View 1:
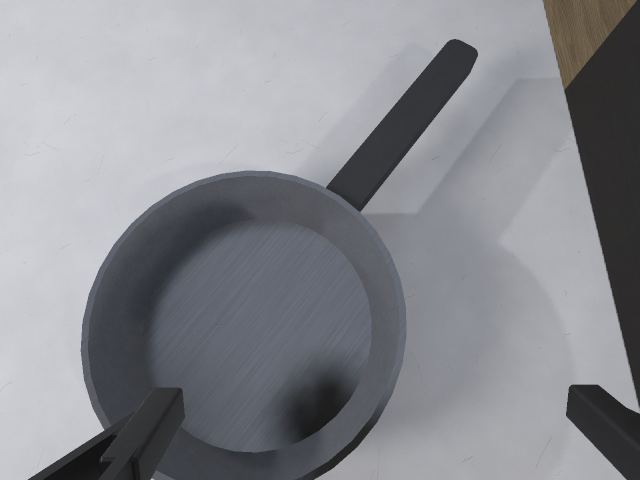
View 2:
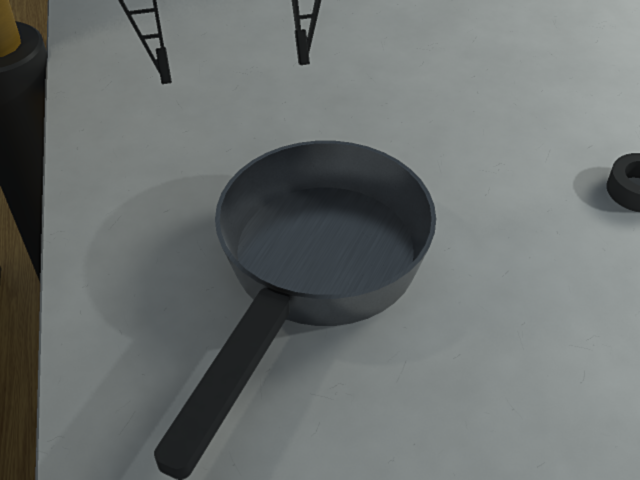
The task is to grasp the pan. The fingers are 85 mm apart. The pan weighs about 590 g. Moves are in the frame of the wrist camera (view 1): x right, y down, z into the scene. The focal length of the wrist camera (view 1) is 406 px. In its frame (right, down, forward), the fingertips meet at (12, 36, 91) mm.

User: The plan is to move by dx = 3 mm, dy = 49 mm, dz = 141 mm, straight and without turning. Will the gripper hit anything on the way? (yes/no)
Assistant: yes

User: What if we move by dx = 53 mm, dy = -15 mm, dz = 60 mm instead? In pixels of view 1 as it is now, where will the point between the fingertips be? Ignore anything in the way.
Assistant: (494, 295)

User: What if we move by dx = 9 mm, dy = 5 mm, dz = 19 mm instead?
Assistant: (396, 393)

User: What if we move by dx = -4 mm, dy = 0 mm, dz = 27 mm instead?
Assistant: (348, 362)

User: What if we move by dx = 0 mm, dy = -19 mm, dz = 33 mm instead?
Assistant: (359, 294)

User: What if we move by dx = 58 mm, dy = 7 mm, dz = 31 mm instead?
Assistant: (552, 382)
